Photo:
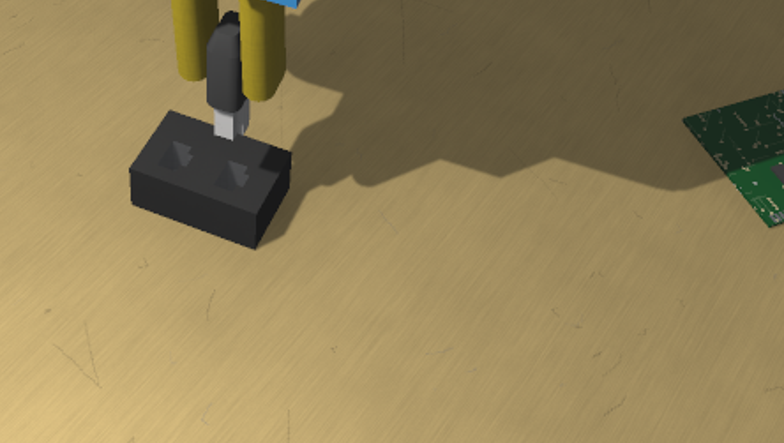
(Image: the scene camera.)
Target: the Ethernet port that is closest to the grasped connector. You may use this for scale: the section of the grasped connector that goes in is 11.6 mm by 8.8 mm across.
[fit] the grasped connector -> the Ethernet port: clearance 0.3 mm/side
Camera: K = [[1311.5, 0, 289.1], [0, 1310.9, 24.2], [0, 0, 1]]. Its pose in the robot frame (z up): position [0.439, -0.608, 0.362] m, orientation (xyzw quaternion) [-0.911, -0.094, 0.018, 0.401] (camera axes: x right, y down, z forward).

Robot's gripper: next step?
Move the grasped connector 0.0029 m farther from the camera. Then guide it straight in.
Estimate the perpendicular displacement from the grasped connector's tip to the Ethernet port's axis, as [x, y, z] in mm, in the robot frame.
[-0.3, 2.9, 0.0]
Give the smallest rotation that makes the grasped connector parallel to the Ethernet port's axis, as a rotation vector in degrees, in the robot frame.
[0, 0, 0]
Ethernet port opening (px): (230, 175)
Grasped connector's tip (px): (230, 125)
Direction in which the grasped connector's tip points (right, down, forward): [-0.03, 0.74, 0.68]
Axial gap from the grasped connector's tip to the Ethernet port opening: 0.0282 m
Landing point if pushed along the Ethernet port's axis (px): (229, 182)
